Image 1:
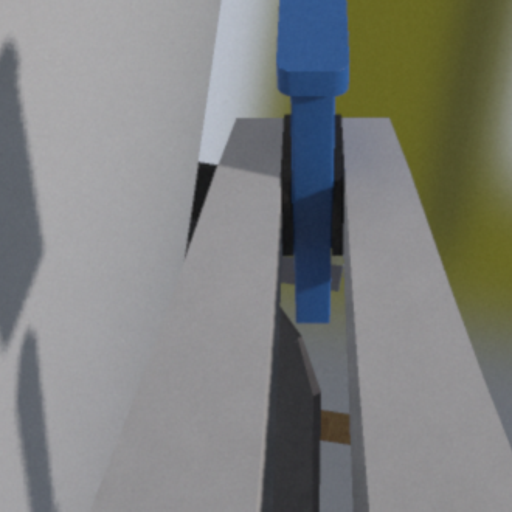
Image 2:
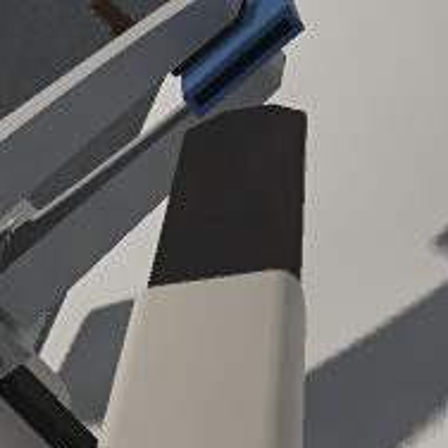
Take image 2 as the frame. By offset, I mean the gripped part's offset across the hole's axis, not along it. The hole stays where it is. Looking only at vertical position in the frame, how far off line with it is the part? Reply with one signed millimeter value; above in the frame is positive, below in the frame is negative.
-5.0 mm
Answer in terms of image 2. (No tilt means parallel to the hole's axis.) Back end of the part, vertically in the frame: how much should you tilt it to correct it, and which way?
5°, up
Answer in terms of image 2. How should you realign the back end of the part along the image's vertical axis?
Tilt it up
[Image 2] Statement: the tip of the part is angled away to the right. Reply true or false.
true
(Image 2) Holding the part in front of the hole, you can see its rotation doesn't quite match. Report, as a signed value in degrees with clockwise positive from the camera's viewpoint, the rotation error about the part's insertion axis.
+29 degrees
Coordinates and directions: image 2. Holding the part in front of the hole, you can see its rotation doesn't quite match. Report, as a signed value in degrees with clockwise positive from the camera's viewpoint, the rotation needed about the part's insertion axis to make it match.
-29 degrees
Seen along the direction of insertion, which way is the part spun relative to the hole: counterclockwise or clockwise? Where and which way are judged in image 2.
It's spun clockwise.
